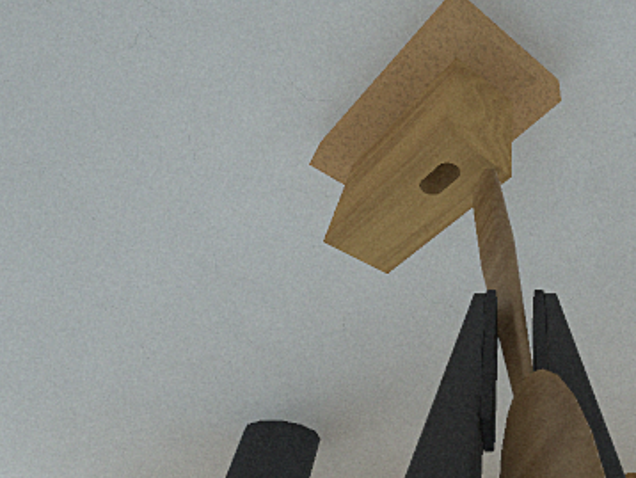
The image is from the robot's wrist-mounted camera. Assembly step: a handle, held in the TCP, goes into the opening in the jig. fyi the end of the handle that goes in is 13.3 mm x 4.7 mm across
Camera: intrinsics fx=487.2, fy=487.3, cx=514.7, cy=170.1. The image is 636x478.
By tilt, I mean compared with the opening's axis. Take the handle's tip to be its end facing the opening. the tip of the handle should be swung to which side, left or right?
right

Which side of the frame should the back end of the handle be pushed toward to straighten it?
Left

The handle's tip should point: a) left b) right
b

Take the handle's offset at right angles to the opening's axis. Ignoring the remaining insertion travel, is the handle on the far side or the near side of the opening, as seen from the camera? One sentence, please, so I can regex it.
It is on the near side.

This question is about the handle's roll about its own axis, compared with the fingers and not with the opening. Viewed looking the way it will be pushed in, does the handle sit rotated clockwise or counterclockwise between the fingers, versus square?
clockwise

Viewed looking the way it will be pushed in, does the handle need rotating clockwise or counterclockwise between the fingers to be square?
counterclockwise

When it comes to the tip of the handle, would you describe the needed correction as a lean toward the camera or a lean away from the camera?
Toward

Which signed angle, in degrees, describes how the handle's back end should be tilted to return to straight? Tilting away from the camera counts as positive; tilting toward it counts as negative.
+15°

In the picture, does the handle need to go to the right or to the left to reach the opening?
It needs to go to the left.

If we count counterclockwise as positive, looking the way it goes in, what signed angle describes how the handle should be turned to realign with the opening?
-17°
